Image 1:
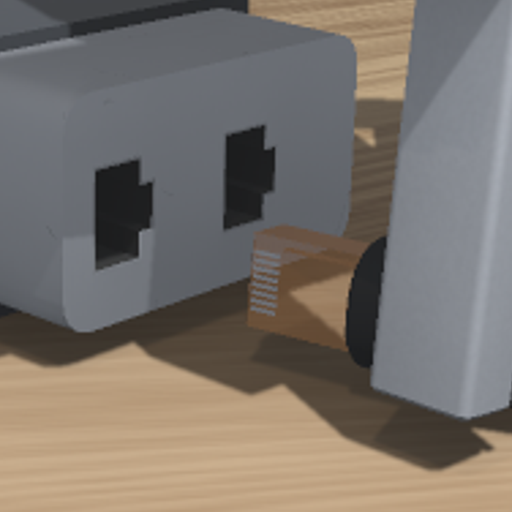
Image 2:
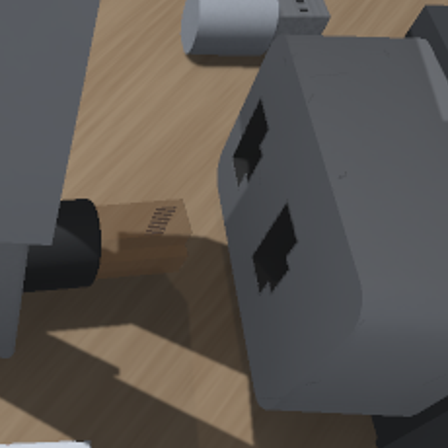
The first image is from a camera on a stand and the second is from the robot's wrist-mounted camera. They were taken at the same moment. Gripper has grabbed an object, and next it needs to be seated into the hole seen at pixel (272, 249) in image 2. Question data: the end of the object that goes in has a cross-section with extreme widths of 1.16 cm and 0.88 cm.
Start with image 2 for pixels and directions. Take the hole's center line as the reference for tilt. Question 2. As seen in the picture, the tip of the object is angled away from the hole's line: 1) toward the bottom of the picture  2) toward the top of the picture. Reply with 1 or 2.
2
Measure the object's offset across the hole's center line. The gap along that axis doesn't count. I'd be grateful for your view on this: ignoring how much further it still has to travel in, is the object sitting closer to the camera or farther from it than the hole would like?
farther
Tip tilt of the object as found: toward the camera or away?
As found, the tip is tilted 6° away from the camera.
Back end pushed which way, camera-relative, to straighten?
Away from the camera.
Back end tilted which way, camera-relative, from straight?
Toward the camera.
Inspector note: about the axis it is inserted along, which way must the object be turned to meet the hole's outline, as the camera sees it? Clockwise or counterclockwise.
counterclockwise
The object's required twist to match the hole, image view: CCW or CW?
CCW
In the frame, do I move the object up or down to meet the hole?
down
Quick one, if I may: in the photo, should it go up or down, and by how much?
Down, 2 mm
